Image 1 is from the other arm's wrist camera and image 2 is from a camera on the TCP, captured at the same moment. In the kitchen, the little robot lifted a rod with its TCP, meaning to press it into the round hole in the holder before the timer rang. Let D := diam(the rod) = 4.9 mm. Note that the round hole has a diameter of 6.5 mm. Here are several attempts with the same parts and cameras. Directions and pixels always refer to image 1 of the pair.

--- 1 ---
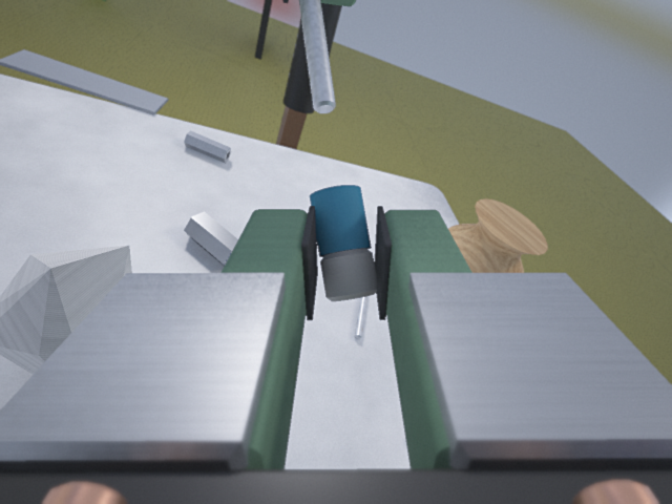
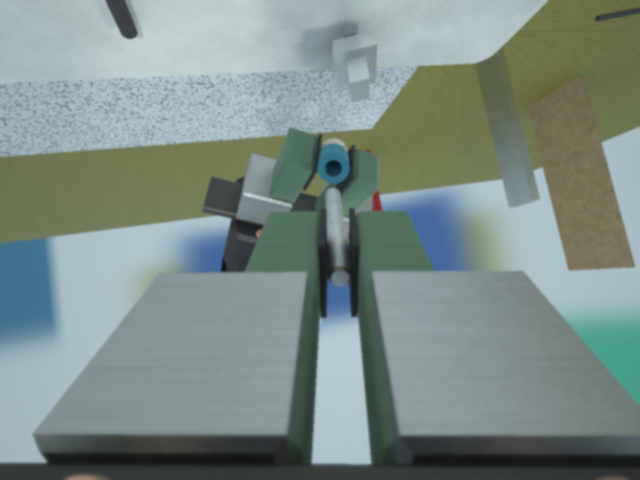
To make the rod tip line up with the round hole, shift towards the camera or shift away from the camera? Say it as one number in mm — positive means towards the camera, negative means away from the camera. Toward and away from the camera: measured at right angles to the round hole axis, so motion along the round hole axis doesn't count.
-3.0

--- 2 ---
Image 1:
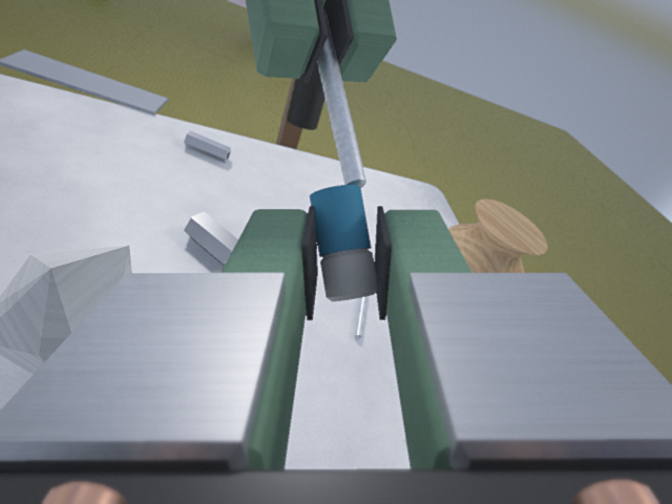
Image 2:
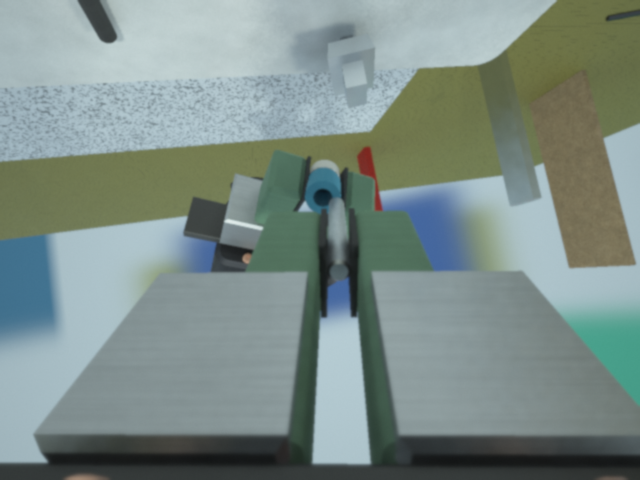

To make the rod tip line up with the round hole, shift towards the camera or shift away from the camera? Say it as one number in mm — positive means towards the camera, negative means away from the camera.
-0.2

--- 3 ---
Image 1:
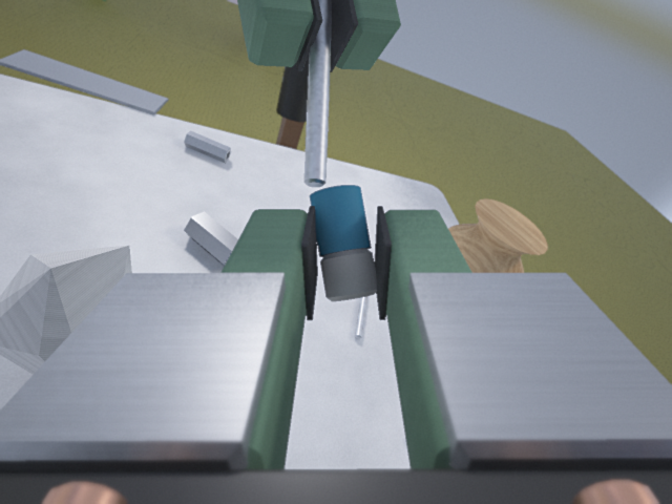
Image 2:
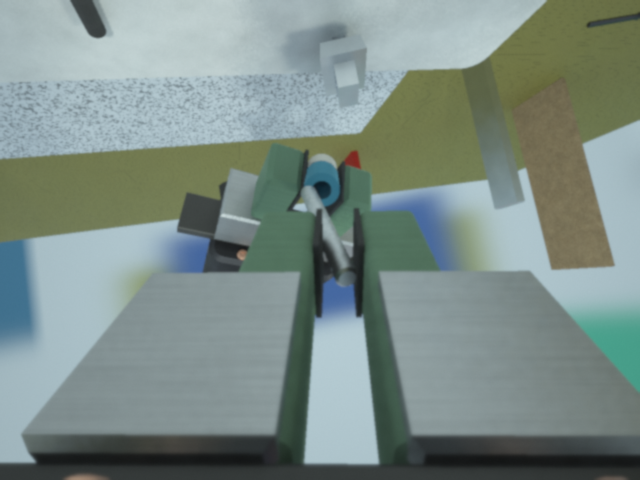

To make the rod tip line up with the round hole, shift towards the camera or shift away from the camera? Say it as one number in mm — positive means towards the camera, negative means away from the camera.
-1.4

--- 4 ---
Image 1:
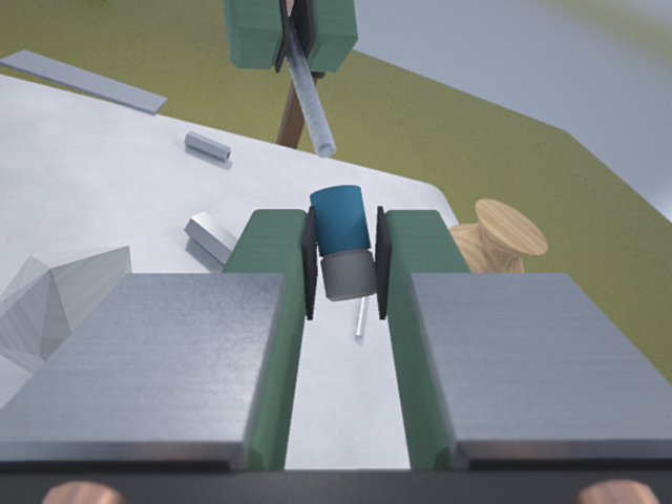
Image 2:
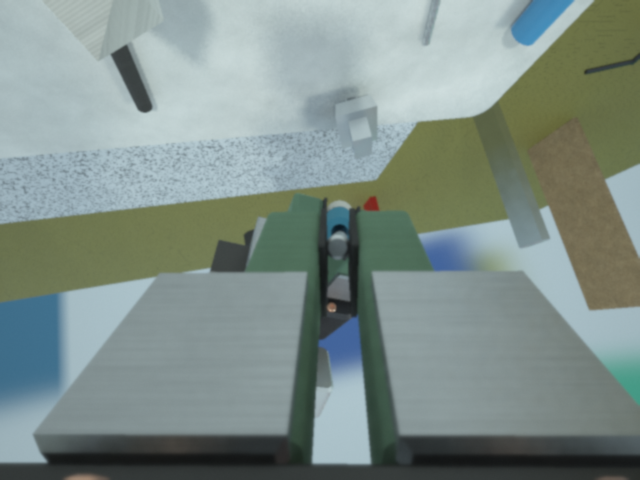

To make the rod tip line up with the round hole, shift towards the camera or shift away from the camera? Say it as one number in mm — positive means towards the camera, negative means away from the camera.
+1.3

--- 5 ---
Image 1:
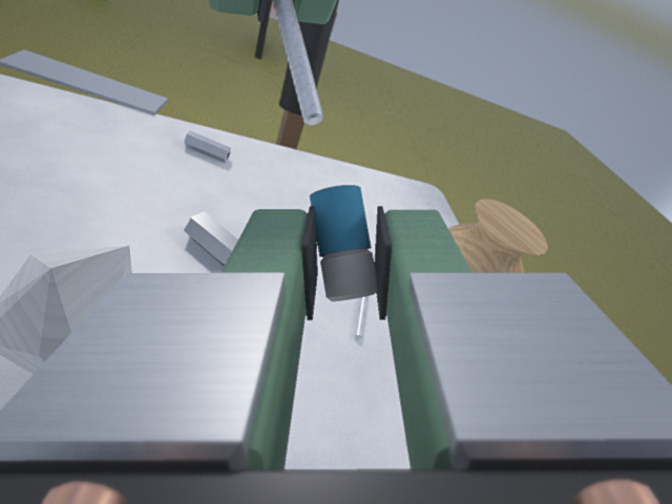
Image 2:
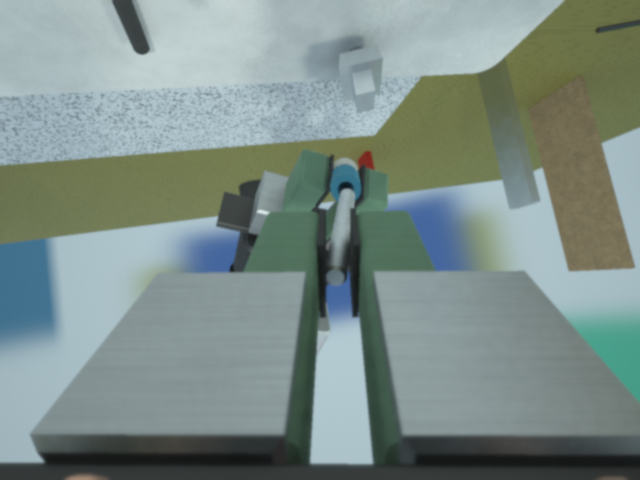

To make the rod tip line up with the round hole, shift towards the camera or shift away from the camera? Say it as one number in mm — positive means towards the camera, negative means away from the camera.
+5.1

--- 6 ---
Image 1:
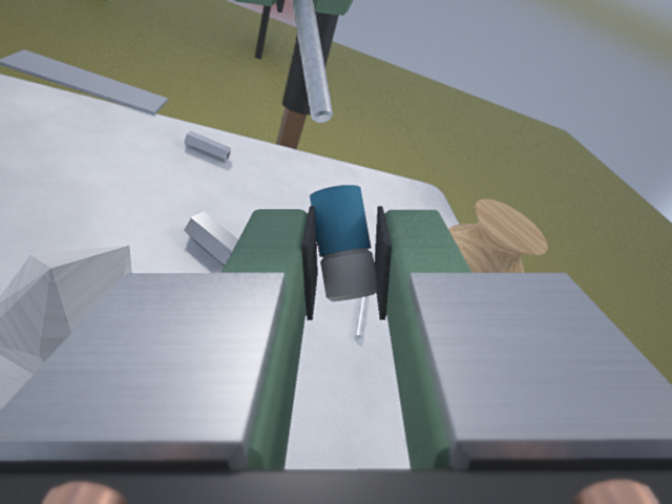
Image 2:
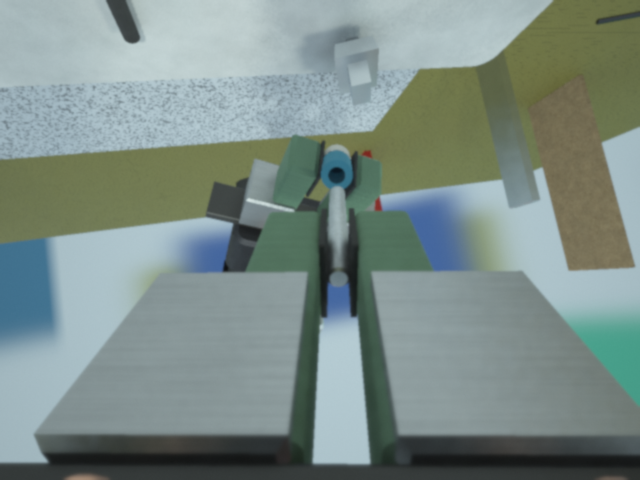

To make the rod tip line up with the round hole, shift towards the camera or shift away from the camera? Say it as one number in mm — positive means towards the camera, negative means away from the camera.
0.0
